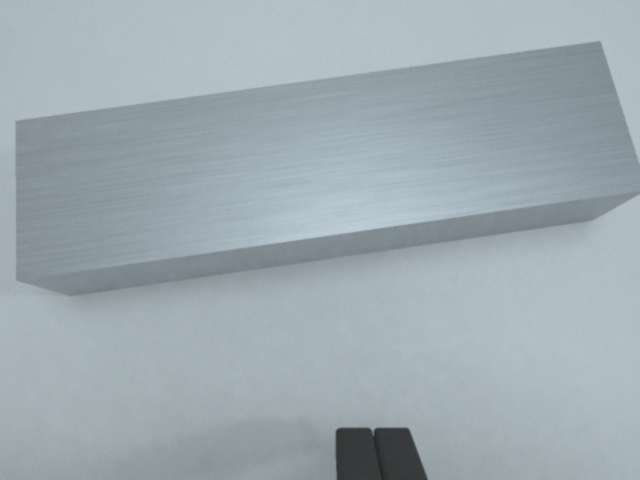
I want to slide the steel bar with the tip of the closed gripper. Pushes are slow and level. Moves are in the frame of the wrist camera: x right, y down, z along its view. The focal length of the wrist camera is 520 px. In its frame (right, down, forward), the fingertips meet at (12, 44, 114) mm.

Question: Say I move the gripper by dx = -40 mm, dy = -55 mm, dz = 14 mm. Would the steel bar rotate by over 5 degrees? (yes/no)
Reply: yes

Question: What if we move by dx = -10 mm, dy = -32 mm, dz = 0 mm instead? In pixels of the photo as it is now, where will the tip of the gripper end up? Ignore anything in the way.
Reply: (327, 297)

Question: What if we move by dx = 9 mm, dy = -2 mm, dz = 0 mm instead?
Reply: (413, 435)
